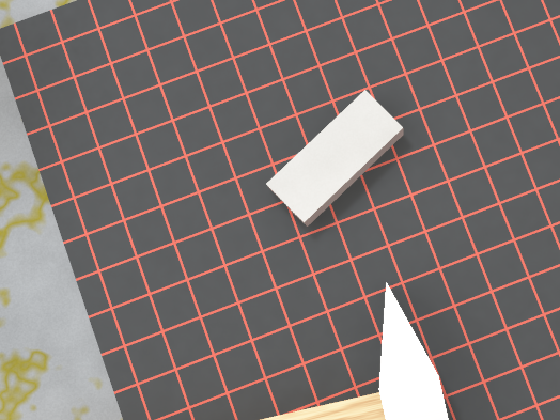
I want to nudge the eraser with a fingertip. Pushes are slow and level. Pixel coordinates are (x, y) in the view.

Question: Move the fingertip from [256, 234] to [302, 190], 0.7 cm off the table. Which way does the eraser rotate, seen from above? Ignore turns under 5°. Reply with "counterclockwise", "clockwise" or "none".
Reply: none
